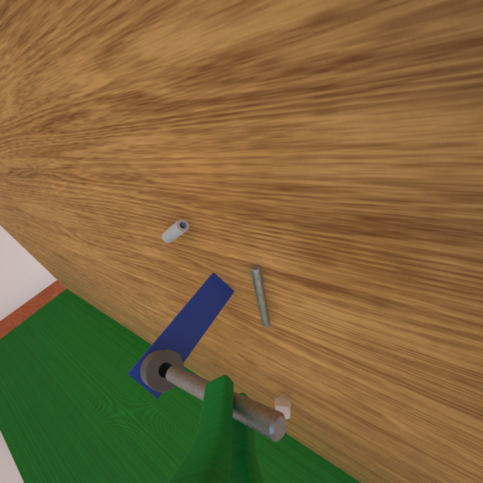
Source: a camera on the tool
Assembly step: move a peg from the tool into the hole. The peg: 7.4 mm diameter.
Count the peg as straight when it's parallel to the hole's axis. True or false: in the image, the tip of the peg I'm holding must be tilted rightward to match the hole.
True

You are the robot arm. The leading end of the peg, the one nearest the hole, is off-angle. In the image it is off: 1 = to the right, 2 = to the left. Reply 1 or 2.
2

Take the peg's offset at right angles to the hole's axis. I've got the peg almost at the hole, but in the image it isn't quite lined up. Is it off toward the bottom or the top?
bottom

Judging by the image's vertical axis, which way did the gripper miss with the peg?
Down

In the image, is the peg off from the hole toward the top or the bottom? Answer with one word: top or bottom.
bottom

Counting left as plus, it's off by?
-0.8 mm

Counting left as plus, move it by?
0.8 mm

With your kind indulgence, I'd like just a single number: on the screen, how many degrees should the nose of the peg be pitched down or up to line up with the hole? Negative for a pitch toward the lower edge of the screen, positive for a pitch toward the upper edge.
-9°

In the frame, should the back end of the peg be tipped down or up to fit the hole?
up

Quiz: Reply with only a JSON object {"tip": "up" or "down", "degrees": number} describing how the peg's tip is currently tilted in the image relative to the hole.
{"tip": "up", "degrees": 9}
